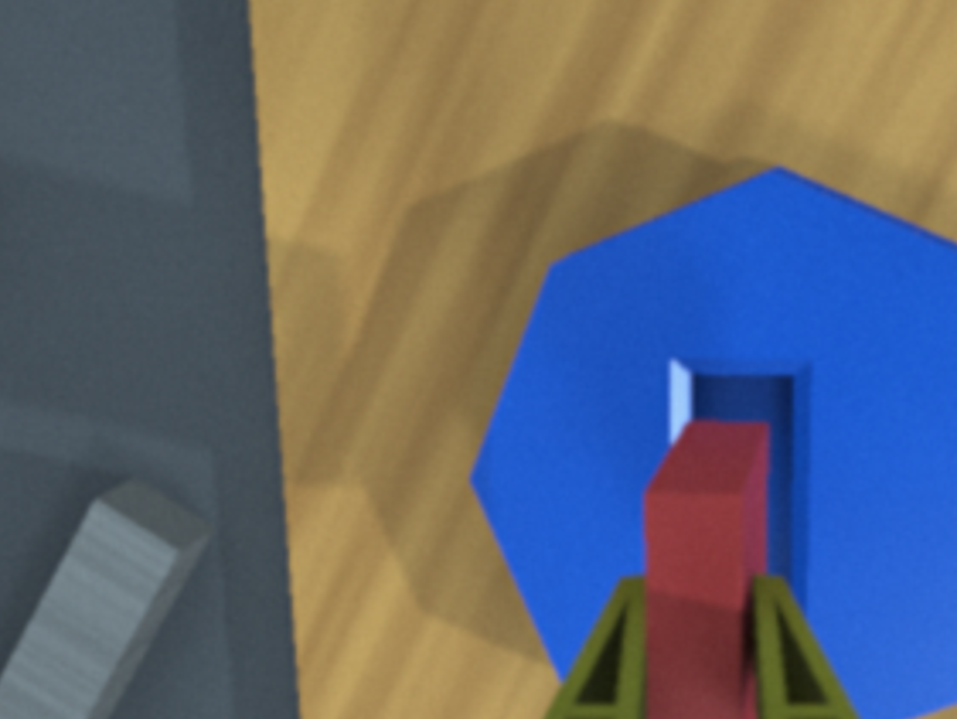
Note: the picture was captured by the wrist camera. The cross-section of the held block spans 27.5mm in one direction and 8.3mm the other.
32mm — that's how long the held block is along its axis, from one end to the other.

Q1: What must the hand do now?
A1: It's lined up and straight, so push it straight in.
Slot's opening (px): (739, 511)
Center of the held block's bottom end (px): (726, 552)
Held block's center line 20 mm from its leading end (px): (706, 609)
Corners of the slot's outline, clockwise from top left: (688, 375), (793, 377), (789, 641), (688, 637)
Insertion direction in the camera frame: [0.10, -0.29, 0.95]
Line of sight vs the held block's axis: 16°
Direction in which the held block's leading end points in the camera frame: [0.10, -0.29, 0.95]
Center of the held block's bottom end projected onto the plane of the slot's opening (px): (742, 504)
